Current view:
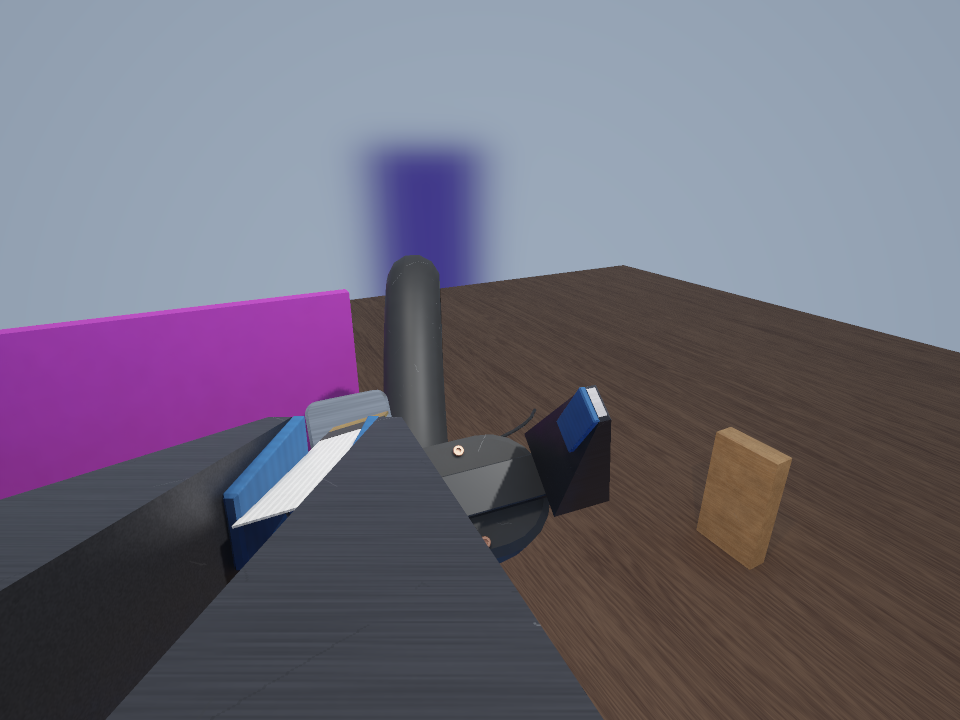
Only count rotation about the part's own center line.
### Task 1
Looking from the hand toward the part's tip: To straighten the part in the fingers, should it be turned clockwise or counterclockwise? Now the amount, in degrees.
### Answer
Clockwise, 17.1°
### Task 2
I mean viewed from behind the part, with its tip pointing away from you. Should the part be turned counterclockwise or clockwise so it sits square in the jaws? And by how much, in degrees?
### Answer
Clockwise, 17.1°
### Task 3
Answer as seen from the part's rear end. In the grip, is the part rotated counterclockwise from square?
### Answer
Yes
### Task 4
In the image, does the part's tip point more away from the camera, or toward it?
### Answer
Away
